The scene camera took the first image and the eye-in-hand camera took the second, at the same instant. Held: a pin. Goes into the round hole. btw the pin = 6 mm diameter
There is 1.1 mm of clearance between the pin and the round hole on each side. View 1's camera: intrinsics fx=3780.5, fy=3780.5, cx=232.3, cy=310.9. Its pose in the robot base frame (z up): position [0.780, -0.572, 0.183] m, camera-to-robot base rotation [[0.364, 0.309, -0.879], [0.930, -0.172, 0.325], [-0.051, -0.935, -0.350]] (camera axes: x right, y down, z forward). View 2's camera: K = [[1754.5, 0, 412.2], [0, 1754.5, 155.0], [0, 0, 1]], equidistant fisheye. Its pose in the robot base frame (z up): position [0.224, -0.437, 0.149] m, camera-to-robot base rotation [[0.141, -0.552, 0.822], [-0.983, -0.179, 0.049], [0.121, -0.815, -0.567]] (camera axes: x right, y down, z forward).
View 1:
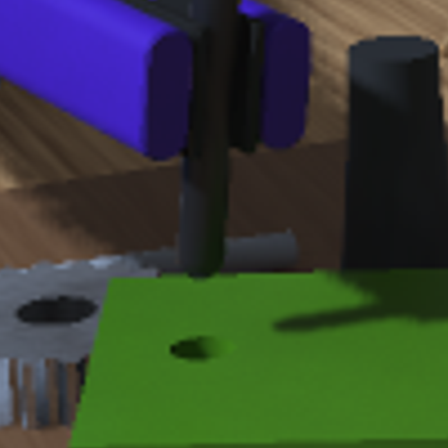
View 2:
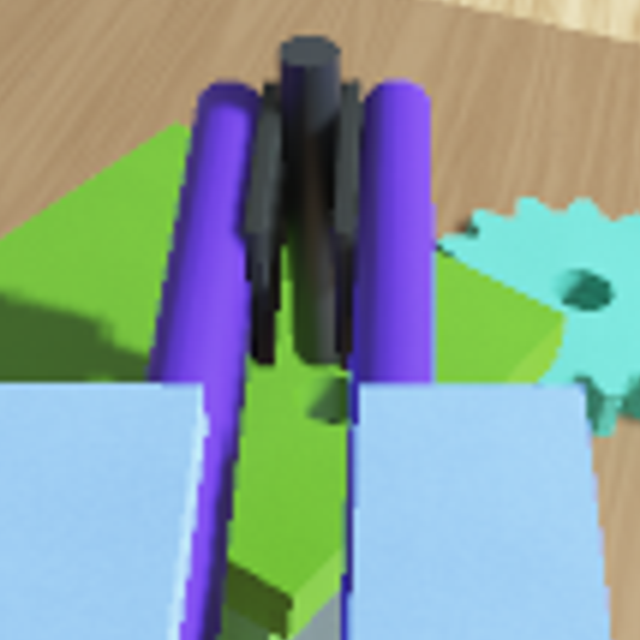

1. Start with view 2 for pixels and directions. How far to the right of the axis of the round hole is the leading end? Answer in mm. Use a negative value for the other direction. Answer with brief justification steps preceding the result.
Leading end at (320, 362), round hole at (331, 398)
Gap along the axis ≈ 7.9 mm
Pushed straight in, it lands at (314, 415)
Its miss has a component of 14.7 px to the left
Scale that way ≈ 8.98 px/mm
Offset = 14.7 / 8.98 = 1.6 mm
=> -1.6
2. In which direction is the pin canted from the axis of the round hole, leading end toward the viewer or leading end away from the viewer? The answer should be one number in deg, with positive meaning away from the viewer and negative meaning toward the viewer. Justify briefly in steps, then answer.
If it were straight, the pin would be seen about 48° from end-on
It's seen about 49° from end-on
Its rear end leans 49 - 48 = 1° away from the viewer, so its leading end points toward the viewer
=> -1
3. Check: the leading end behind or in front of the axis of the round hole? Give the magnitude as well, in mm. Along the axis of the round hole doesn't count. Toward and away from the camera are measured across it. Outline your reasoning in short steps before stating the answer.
View 2: leading end at (320, 362), round hole at (331, 398)
View 1: leading end at (199, 278), round hole at (201, 348)
Let g be the gap along the axis, d the offset away from view 2's camera, and s the offset to the right in view 2
s ≈ -1.6 mm
In view 2 it looks 3.8 mm out along the axis: 0.73 g + 0.68 d = 3.8
In view 1 it looks 8.6 mm out along the axis: 0.93 g - 0.32 d - 0.15 s = 8.6
Solving: g = 8.0 mm, d = -3.0 mm
=> In front, 3.0 mm
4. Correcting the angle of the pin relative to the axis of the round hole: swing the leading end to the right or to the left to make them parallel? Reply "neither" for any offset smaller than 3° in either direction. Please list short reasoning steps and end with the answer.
Leading end at (320, 362)
30 mm back along its center line: (311, 129)
If it were straight, that would be at (348, 133)
The difference has a component of 37.1 px to the left
At about 10.23 px/mm, that's 37.1 / 10.23 = 3.6 mm
Its rear end leans asin(3.6 / 30) = 7° that way, so its leading end points to the right
=> Left
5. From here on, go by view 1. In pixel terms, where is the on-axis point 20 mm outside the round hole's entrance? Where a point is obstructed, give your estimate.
(192, 195)
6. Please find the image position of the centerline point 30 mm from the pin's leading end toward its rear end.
(213, 43)
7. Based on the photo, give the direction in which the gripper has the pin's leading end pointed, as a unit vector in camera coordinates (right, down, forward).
[-0.06, 0.95, 0.30]
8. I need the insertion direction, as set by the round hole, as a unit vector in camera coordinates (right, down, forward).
[0.05, 0.94, 0.35]
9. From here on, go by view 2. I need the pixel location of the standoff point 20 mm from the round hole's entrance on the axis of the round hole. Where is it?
(348, 260)
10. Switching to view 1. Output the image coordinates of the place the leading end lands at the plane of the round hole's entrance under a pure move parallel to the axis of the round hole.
(202, 338)
